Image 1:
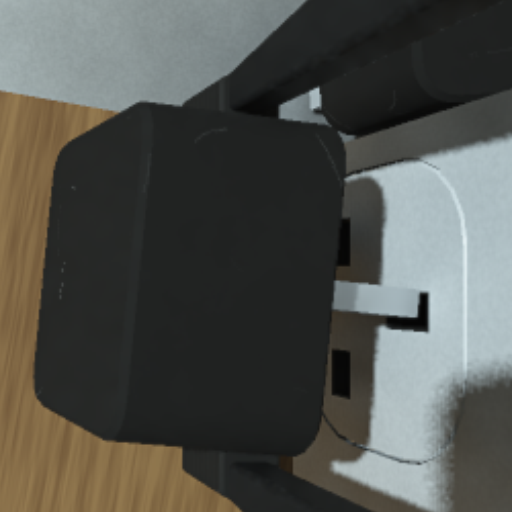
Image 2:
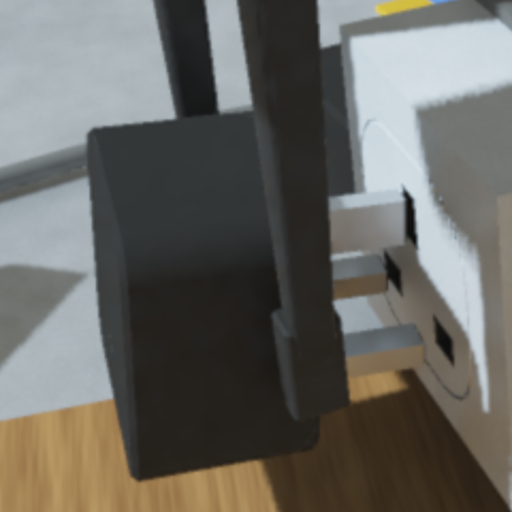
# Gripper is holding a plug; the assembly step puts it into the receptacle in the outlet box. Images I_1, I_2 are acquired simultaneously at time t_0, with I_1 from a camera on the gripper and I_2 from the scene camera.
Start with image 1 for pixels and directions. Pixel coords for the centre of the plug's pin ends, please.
[365, 302]

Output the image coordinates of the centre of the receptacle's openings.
[375, 309]

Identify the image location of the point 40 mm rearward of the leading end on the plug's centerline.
[118, 276]

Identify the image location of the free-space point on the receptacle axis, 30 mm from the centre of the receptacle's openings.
[182, 309]

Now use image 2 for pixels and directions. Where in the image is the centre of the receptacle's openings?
[413, 256]

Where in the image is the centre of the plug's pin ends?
[403, 257]

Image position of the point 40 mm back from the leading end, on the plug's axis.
[149, 293]

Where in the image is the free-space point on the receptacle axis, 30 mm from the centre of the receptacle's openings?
[232, 309]

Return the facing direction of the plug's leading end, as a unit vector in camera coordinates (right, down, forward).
[0.93, -0.10, 0.35]

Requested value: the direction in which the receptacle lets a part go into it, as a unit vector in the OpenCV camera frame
[0.89, -0.22, 0.39]

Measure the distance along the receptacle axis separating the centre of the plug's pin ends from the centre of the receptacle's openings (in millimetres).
1.4 mm

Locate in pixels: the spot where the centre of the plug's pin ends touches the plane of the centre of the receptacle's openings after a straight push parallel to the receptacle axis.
[410, 254]

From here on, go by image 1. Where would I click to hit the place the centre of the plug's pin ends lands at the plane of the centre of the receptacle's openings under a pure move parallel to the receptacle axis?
[374, 302]

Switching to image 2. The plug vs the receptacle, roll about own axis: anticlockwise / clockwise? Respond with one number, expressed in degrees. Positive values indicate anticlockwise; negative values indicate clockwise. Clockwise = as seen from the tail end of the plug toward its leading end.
0.0

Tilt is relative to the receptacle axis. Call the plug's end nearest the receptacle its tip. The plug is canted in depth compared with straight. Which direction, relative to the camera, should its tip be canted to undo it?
Away from the camera

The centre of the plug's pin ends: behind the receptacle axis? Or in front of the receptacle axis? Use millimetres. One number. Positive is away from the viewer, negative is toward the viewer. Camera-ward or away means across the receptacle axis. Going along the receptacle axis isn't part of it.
1.1

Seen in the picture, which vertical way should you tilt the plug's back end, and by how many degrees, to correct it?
Down, 7.8°

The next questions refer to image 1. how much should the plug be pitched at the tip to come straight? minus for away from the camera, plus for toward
+5.7°

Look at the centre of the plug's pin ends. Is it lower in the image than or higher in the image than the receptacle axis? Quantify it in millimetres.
higher, 1.2 mm

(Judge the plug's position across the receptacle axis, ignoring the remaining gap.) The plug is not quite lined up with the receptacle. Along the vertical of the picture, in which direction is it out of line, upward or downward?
Upward
